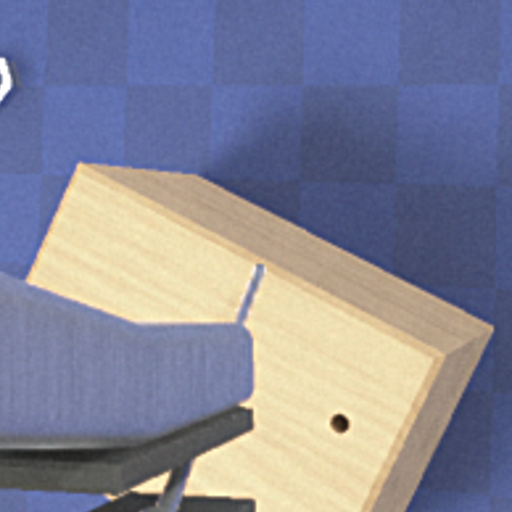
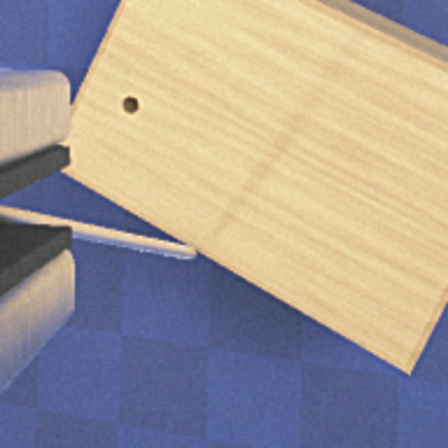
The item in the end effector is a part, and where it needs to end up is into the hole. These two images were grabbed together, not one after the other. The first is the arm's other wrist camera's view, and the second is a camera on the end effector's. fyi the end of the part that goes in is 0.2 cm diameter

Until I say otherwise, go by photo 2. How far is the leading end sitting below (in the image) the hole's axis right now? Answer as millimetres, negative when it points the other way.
+23

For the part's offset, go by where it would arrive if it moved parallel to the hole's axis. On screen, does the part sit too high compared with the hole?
No

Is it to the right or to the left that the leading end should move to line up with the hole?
left

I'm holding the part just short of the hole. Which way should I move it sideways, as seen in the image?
Left.

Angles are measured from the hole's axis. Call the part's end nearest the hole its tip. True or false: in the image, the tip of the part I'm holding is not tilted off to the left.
True

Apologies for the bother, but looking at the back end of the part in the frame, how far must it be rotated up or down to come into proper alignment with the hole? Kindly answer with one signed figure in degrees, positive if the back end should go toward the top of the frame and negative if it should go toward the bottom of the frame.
-15°

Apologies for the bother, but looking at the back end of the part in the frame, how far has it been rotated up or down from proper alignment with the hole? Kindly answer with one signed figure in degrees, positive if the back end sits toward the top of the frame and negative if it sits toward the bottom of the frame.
+15°
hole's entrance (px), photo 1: (340, 423)
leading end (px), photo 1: (262, 264)
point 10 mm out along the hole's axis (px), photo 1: (322, 434)
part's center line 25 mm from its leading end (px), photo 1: (239, 321)
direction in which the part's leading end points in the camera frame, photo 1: [0.18, -0.20, 0.96]
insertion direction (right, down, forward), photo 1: [0.36, 0.06, 0.93]
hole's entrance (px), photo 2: (130, 105)
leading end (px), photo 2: (196, 254)
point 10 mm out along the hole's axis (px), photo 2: (114, 111)
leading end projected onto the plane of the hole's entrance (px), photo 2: (198, 251)
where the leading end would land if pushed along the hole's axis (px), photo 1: (266, 264)

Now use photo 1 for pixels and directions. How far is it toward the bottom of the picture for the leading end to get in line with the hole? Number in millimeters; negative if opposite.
+25

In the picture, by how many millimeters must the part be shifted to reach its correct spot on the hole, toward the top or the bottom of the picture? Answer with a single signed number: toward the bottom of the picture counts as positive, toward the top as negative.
+25 mm

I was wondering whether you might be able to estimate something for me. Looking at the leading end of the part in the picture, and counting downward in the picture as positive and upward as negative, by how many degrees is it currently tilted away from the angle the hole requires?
-18°

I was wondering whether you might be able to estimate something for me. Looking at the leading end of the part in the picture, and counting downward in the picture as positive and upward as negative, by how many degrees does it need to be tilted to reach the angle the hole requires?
+18°
